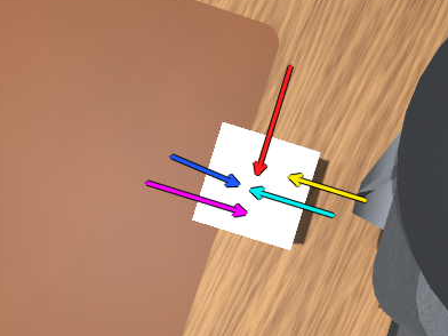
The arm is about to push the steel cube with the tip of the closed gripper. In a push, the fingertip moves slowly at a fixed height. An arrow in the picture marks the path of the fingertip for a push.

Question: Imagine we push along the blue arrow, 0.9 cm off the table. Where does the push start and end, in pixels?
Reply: From [172, 156] to [237, 184]

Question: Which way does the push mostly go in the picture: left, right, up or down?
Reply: right

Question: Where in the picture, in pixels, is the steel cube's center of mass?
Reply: [253, 189]

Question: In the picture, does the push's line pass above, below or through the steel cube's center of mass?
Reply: Through it

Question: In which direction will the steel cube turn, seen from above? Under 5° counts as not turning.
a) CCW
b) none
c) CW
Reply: b
